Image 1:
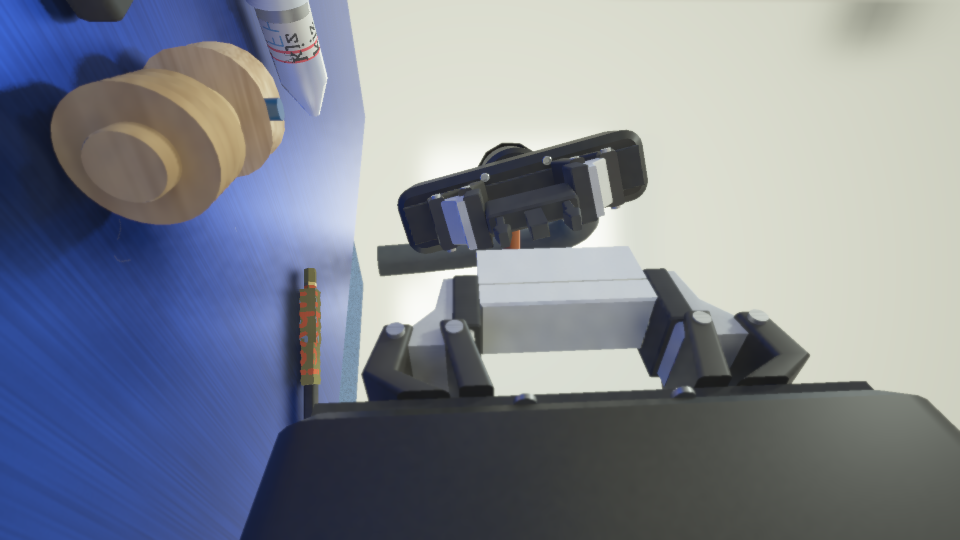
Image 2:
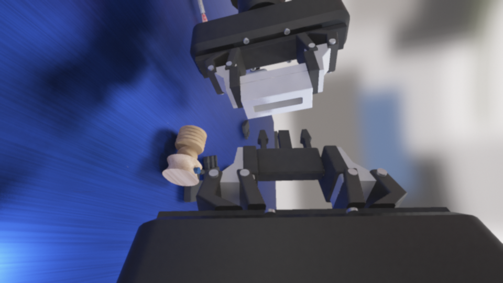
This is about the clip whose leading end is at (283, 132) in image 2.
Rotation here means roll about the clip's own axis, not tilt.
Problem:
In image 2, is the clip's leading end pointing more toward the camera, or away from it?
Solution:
Away
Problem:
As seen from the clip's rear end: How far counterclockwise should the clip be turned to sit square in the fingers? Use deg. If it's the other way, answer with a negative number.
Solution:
-2
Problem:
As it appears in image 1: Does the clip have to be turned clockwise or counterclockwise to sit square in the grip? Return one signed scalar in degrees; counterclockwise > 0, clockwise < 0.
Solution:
2
